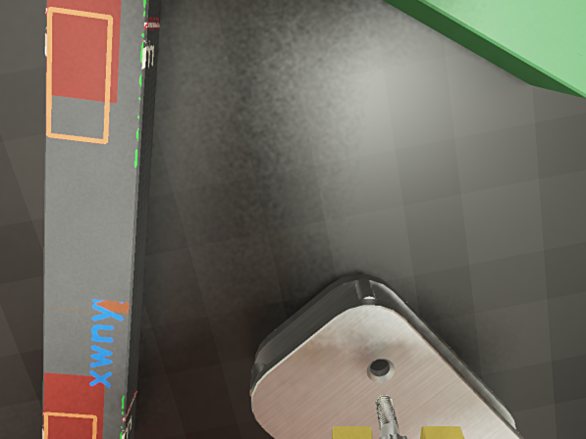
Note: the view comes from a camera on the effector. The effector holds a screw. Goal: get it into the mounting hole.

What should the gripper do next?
Tilt the screw's rear end 3° right and 9° away from the camera, pivoting on its tip. Move the screw 1 mm right and 3 mm toward the camera. Then slide it straight in.
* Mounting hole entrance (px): (380, 370)
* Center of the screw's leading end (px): (384, 402)
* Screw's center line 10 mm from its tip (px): (388, 426)
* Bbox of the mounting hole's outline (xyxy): [370, 361, 390, 379]
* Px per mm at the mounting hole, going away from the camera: 2.9
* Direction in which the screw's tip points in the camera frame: [0.03, -0.10, 0.99]
